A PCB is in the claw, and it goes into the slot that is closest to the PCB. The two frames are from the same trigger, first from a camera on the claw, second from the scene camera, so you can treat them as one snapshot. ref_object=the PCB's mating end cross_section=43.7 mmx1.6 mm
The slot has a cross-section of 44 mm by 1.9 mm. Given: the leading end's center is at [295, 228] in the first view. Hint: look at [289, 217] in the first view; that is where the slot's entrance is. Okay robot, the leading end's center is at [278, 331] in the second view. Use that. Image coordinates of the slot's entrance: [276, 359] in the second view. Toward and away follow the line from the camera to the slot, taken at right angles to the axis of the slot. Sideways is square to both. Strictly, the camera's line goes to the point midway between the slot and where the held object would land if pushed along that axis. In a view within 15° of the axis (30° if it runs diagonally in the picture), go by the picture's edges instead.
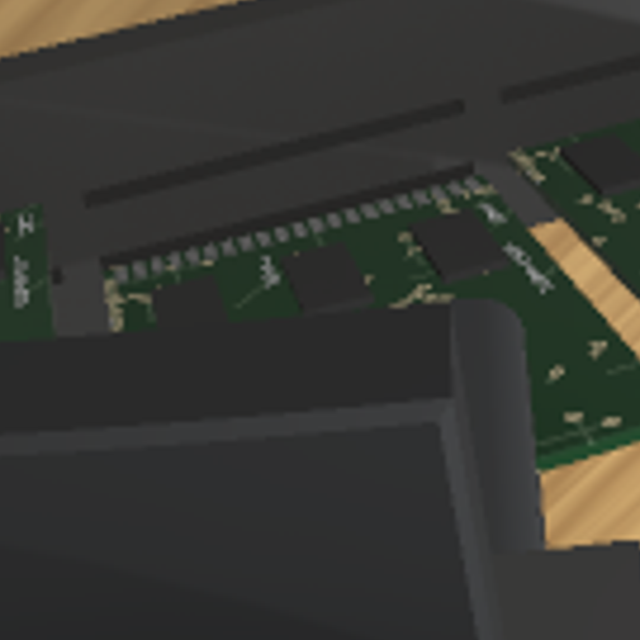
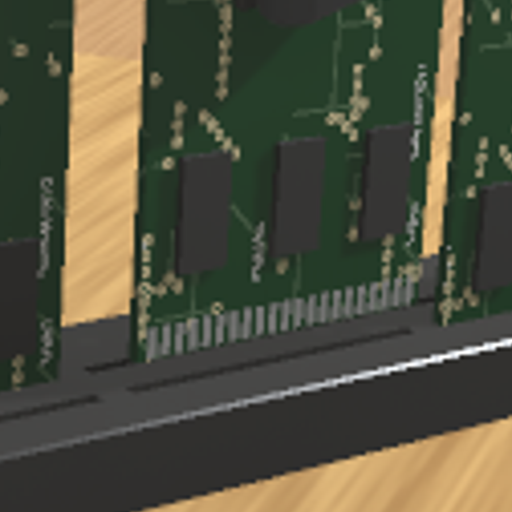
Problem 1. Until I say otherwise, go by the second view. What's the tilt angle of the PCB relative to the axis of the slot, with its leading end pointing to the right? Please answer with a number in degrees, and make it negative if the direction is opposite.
0
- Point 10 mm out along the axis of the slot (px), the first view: [307, 252]
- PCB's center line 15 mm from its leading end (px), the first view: [322, 284]
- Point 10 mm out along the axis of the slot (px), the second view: [282, 278]
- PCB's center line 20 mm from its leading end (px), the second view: [290, 166]
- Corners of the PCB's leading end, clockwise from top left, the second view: [130, 360], [406, 301], [415, 305], [138, 364]
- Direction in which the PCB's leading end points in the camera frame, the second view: [-0.04, 0.94, 0.34]
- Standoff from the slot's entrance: 3 mm
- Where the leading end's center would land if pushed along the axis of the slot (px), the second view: [276, 359]
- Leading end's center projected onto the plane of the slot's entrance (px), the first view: [289, 217]
